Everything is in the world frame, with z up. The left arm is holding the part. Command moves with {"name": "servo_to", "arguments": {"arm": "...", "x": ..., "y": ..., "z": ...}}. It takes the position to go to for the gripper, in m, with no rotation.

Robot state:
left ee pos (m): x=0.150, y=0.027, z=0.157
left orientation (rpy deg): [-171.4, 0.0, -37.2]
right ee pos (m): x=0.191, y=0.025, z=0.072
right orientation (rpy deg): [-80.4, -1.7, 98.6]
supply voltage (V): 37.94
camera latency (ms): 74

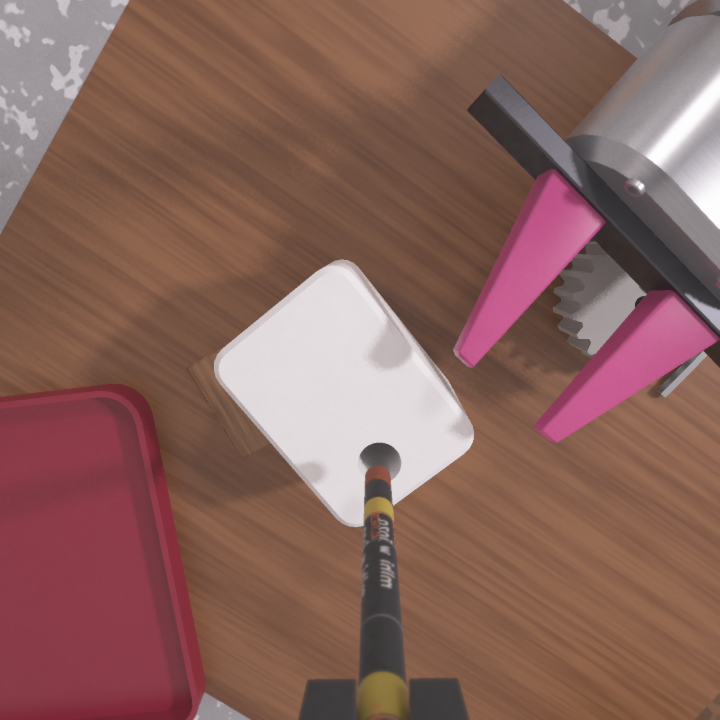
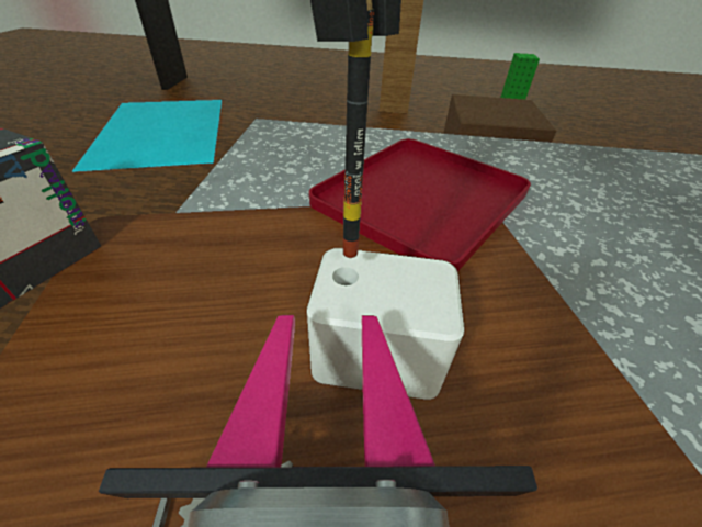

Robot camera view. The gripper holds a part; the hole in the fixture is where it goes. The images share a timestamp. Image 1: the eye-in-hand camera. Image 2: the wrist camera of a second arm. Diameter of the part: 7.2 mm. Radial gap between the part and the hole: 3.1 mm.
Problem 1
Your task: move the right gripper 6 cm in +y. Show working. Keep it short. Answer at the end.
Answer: Now at x=0.191, y=0.025, z=0.072
Move by x=0.000, y=0.060, z=0.000
x: 0.191 + 0.000 = 0.191
y: 0.025 + 0.060 = 0.085
z: 0.072 + 0.000 = 0.072
Final answer: {"name": "servo_to", "arguments": {"arm": "right", "x": 0.191, "y": 0.085, "z": 0.072}}

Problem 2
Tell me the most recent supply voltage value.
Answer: 37.94 V
